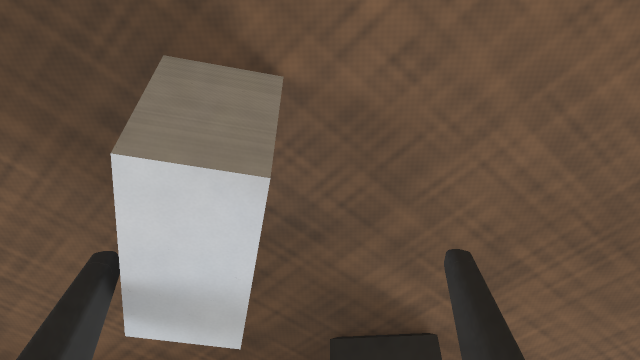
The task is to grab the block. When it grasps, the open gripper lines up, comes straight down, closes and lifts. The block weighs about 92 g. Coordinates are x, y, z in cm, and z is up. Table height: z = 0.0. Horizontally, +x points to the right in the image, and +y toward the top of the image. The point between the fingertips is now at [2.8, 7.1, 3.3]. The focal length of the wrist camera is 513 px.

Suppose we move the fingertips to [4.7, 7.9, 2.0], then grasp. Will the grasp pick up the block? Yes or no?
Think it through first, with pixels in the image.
Open fingertips: [193, 206] and [507, 204]
Their height above the table: 2.0 cm
Way in: a finger hits the block at [175, 281].
Answer: No

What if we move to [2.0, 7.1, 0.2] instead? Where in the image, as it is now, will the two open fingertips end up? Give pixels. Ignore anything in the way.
[124, 188] and [403, 186]

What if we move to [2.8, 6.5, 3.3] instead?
[125, 273] and [441, 271]
